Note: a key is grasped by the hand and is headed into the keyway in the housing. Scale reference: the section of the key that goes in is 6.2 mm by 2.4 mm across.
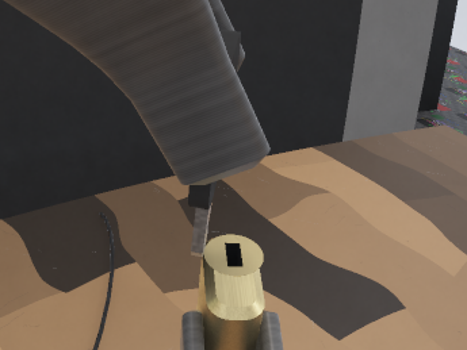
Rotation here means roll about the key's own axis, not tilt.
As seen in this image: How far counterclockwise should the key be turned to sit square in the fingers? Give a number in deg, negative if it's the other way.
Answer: 13
